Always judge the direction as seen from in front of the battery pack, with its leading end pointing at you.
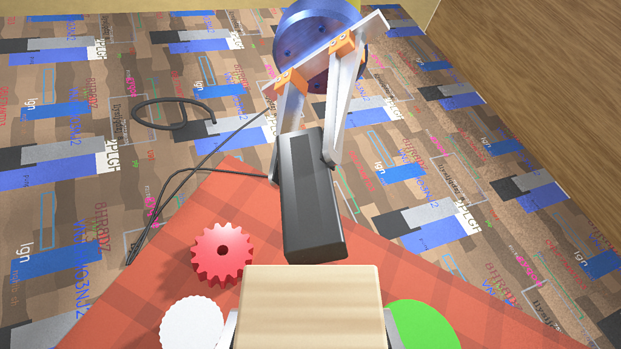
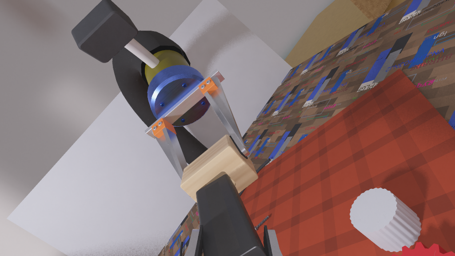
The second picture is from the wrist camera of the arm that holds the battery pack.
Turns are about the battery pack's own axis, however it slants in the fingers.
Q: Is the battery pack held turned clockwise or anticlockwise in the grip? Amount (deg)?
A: Clockwise, 29°
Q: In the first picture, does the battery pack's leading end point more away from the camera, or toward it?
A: Toward
